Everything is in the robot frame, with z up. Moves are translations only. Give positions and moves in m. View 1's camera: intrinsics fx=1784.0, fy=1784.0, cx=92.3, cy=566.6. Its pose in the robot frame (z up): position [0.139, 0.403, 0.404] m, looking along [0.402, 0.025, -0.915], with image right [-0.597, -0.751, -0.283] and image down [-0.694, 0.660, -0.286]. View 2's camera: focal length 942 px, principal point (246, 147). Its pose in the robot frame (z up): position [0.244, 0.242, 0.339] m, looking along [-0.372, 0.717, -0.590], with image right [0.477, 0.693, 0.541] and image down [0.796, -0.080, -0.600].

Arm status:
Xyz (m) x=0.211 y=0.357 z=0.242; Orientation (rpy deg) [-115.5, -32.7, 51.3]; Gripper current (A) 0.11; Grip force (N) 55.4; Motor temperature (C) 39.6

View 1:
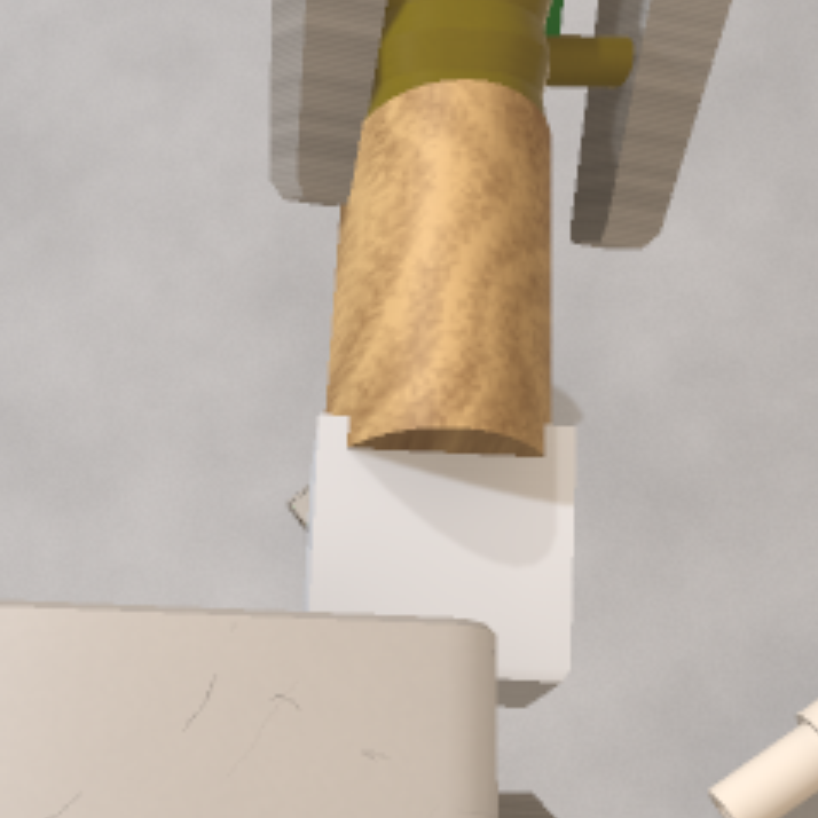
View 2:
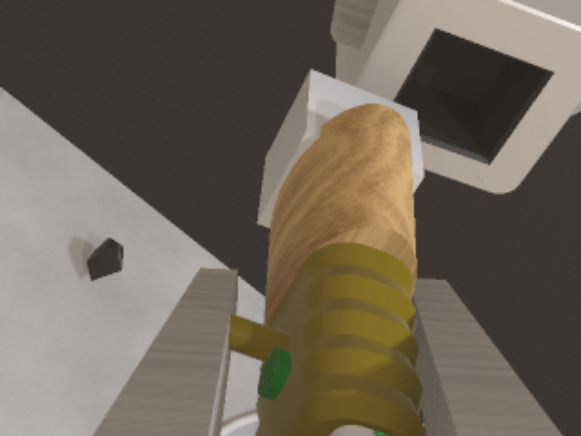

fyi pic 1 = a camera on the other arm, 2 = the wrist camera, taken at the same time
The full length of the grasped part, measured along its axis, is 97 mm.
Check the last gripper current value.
0.11 A
